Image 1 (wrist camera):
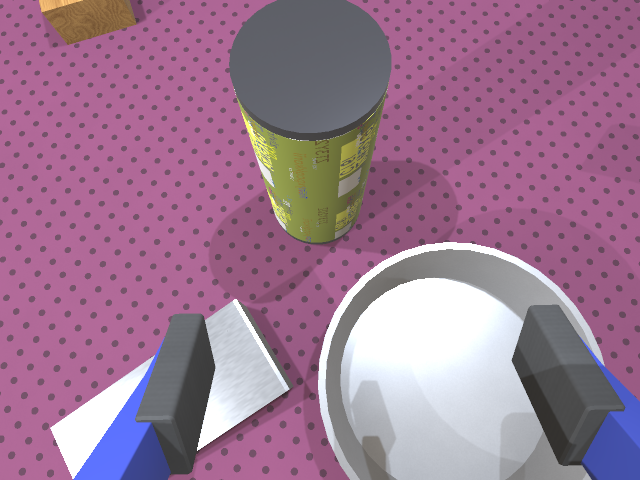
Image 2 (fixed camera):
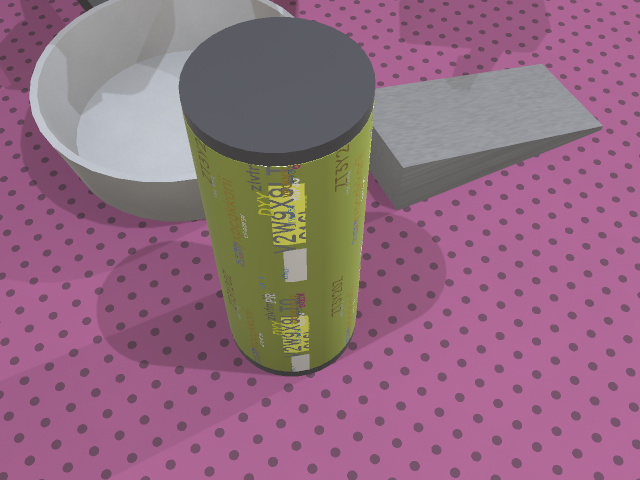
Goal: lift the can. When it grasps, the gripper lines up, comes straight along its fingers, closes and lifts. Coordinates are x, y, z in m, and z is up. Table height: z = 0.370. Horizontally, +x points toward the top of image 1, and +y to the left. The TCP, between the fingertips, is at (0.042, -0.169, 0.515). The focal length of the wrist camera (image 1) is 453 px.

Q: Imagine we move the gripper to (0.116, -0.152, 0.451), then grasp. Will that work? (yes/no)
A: yes
